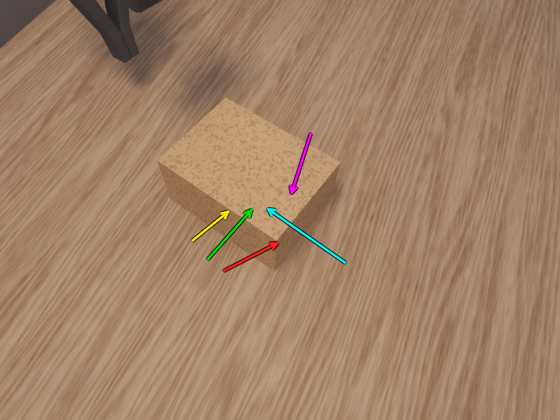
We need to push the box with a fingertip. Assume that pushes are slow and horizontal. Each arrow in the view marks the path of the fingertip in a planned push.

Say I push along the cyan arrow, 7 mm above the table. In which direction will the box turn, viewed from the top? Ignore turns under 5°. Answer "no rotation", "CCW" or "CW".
no rotation
